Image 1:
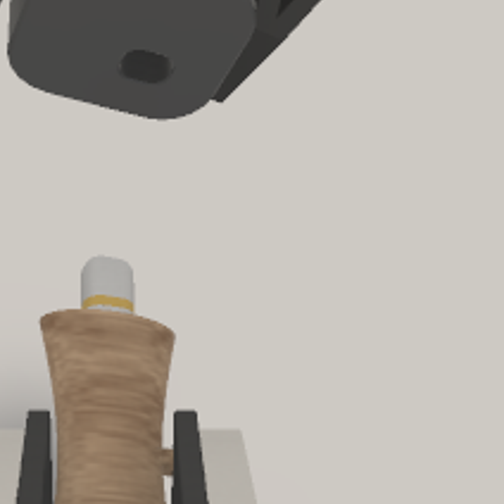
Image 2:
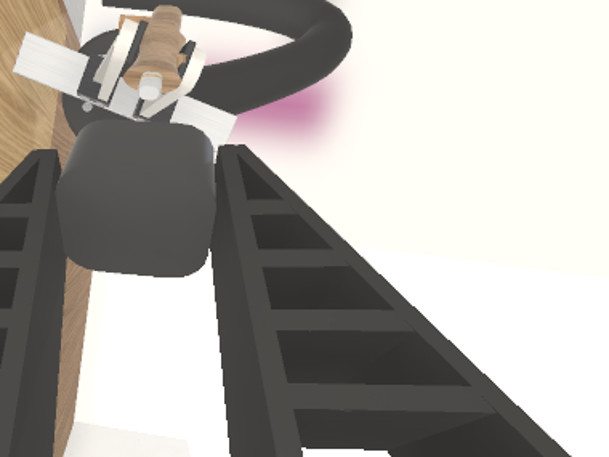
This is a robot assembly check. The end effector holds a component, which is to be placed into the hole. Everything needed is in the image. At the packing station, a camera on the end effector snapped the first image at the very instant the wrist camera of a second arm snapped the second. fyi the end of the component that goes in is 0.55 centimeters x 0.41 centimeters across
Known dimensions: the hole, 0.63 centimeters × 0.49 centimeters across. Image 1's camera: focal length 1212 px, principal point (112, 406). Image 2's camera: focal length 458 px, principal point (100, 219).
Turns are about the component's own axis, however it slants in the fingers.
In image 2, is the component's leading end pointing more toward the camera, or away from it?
Toward
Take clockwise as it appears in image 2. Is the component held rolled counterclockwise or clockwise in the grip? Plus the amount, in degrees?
18 deg counterclockwise
